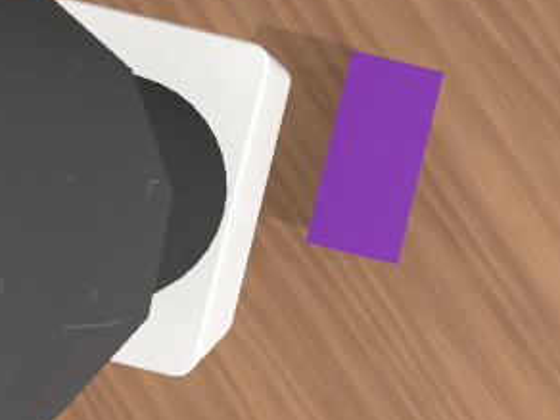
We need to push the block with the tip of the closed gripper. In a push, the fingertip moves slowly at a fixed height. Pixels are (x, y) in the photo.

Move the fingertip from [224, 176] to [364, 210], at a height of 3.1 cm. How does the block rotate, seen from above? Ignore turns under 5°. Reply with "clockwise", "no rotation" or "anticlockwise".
anticlockwise
